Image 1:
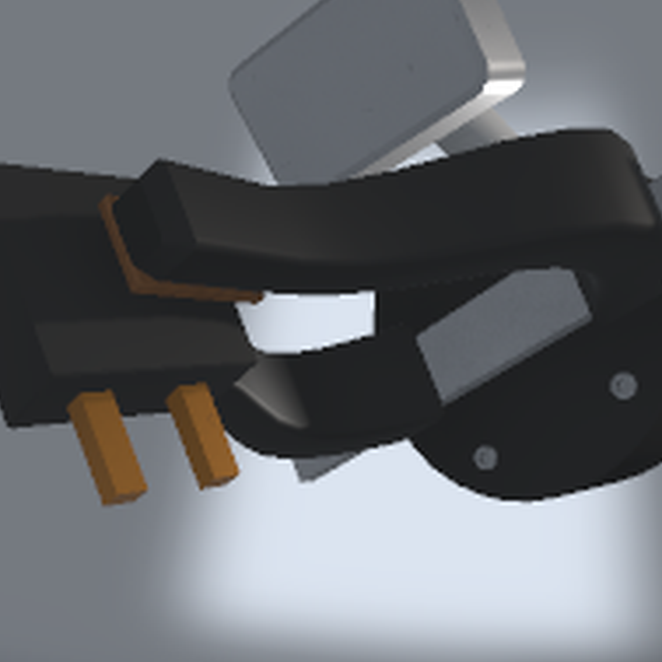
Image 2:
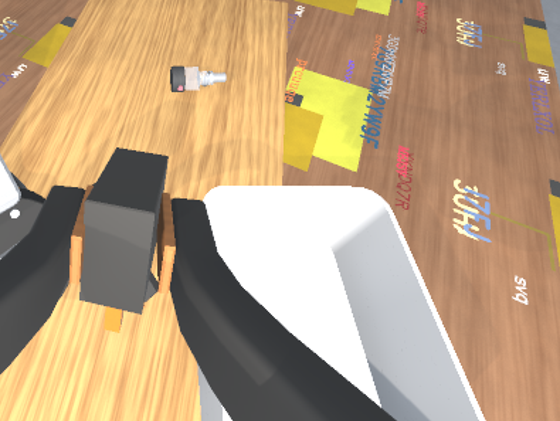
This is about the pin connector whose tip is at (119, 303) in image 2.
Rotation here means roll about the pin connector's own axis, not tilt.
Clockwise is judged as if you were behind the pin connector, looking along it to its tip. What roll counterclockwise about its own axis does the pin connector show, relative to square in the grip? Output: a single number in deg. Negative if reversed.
-8
